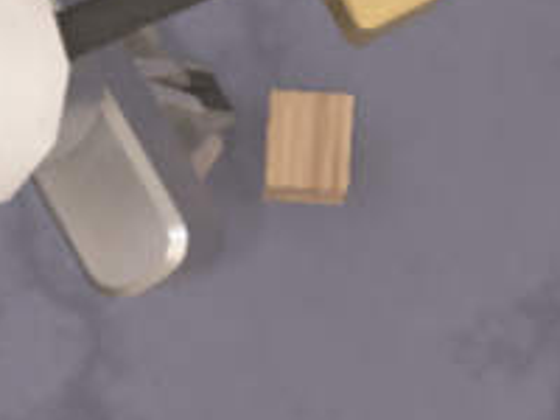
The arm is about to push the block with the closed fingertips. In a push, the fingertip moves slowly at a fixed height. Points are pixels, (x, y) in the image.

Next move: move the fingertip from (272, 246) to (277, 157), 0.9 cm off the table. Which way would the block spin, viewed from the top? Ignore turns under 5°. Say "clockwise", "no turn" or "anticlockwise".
clockwise
